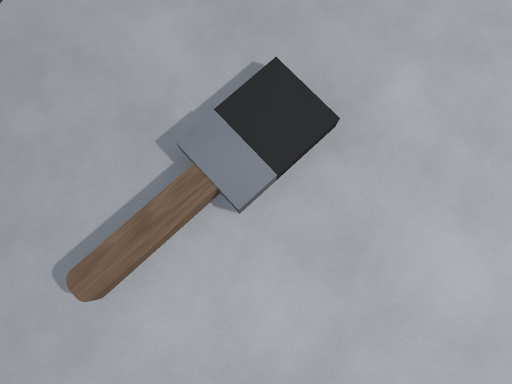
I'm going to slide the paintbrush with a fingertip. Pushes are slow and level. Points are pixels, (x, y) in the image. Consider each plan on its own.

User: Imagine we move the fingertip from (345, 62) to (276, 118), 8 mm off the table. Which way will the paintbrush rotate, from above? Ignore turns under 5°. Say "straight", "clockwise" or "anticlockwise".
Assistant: straight

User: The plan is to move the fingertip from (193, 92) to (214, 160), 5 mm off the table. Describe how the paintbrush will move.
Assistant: It slides along with almost no turn.

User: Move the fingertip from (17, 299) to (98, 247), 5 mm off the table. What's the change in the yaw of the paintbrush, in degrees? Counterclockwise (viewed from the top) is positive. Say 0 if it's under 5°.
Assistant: 0

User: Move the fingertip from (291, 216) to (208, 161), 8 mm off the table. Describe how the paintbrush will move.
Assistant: It slides along with almost no turn.

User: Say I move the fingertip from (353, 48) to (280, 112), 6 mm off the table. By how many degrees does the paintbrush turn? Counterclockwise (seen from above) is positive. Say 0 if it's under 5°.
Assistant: 0

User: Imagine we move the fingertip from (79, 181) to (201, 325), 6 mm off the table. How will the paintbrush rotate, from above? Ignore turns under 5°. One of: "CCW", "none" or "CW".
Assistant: CCW

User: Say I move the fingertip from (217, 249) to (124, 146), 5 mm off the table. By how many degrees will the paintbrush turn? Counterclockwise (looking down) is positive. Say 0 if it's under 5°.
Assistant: -45

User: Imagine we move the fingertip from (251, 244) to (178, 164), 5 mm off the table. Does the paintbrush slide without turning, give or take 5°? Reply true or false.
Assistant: false

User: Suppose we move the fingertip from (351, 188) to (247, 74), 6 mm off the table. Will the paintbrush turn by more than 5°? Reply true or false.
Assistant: true

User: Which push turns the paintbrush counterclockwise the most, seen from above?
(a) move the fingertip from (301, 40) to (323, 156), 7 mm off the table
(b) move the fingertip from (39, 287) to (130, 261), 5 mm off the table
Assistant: (b)

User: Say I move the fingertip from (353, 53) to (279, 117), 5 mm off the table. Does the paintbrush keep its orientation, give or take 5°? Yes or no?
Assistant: Yes

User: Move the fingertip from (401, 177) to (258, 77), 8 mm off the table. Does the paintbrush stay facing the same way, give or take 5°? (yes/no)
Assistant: no

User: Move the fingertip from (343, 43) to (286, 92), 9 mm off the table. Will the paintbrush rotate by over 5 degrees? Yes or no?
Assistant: No
